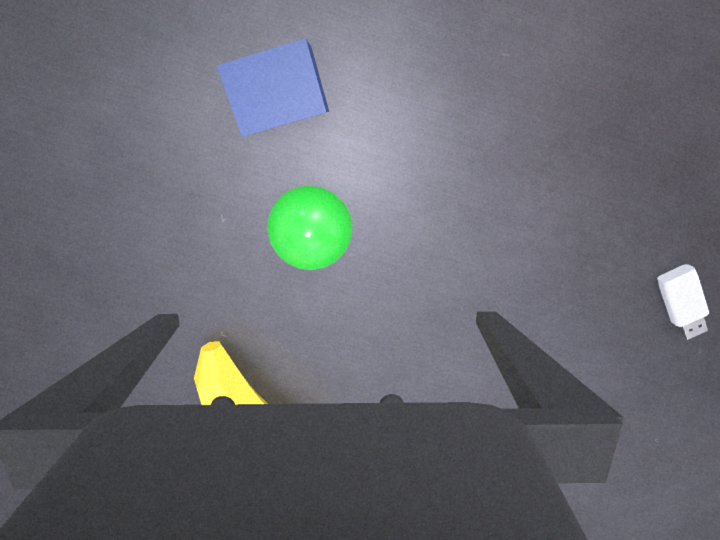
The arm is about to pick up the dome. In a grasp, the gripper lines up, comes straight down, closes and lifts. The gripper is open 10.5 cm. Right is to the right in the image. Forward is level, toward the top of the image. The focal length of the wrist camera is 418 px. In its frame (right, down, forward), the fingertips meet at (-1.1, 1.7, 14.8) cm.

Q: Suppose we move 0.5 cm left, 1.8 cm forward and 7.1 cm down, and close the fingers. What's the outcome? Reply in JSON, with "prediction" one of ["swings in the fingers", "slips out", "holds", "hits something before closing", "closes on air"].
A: {"prediction": "slips out"}

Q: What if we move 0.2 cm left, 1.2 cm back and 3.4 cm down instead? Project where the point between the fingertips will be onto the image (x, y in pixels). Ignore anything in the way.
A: (327, 306)
